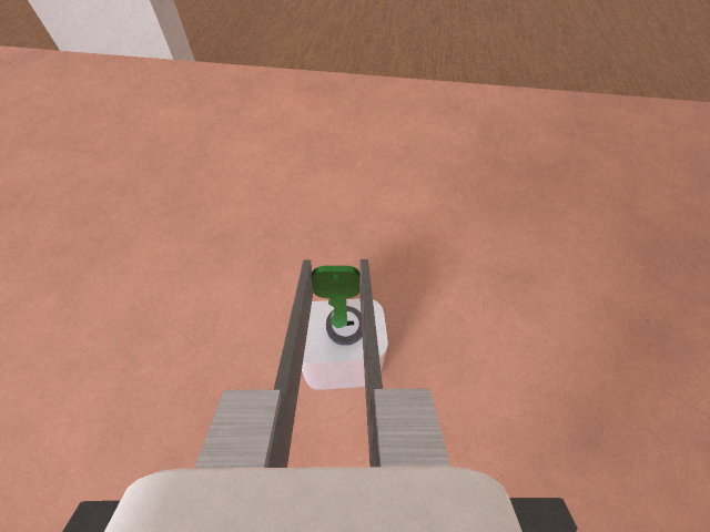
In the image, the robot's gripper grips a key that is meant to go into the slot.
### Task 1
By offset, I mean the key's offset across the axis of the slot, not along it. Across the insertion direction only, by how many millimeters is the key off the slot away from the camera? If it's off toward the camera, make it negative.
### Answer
-5.2 mm

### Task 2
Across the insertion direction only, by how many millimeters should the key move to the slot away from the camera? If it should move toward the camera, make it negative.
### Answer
+5.2 mm

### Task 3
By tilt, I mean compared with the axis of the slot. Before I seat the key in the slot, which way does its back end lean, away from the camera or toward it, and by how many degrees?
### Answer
Away from the camera, by 4 degrees.

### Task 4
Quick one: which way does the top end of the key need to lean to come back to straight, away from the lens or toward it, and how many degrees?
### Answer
Toward the lens, 4°

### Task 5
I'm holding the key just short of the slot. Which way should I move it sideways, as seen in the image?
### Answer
Right.
